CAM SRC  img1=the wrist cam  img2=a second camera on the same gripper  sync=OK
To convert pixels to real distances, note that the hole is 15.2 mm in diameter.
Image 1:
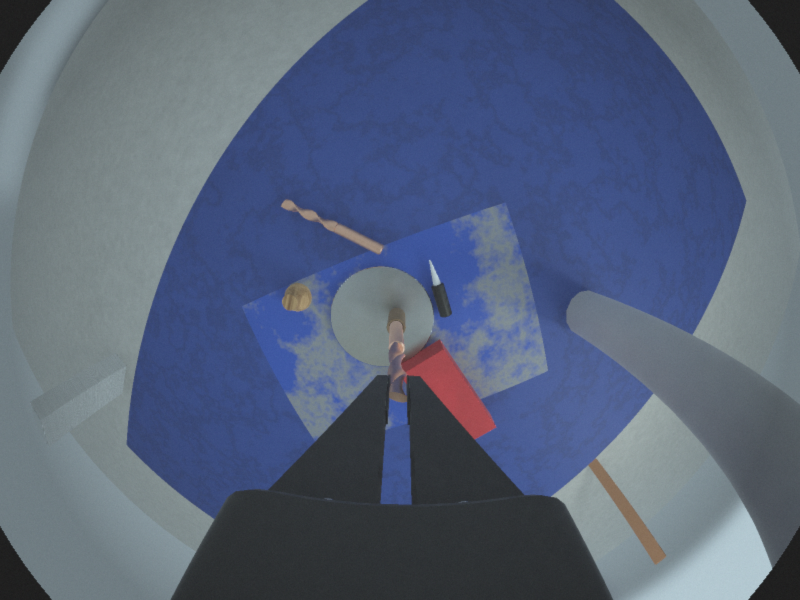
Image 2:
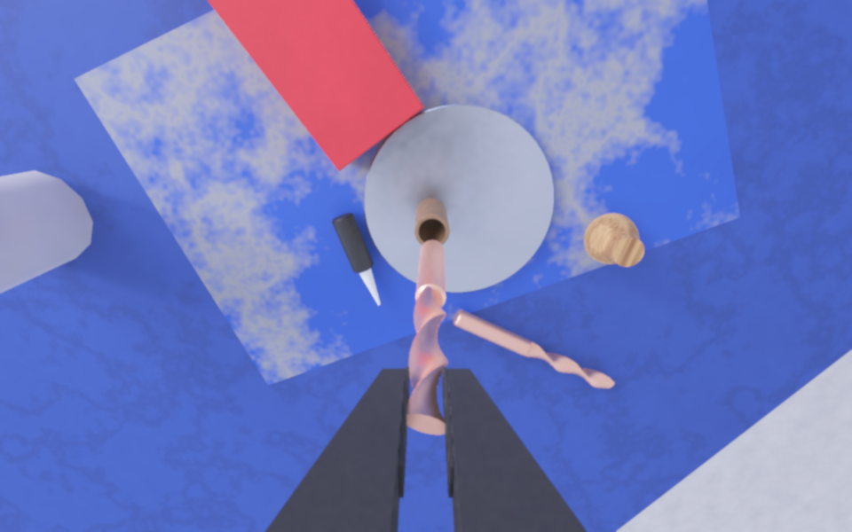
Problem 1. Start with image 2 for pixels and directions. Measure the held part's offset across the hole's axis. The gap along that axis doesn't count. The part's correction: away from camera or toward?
Toward the camera.

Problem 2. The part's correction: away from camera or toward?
Toward the camera.

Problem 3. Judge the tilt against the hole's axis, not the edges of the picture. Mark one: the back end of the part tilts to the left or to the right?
left

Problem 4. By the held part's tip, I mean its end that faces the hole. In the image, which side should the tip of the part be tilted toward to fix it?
Left

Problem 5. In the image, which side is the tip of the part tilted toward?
Right
